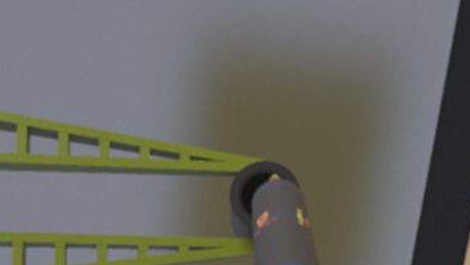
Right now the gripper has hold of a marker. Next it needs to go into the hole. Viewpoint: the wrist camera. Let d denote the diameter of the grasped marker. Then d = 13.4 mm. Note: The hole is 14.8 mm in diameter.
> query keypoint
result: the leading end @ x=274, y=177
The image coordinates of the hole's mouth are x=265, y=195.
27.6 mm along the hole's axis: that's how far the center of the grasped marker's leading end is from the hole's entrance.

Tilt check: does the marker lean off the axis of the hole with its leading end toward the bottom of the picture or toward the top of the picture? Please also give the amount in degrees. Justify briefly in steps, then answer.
Leading end at x=274, y=177
50 mm back along its center line: x=283, y=239
If it were straight, that would be at x=283, y=125
The difference has a component of 107.8 px toward the bottom of the picture
At about 4.38 px/mm, that's 107.8 / 4.38 = 24.6 mm
Its back end leans asin(24.6 / 50) = 29° that way, so its leading end points toward the top of the picture
Answer: Up, 29°
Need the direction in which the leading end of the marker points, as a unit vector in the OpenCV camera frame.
[-0.01, -0.36, 0.93]
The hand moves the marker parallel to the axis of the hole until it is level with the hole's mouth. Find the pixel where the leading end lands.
x=271, y=197
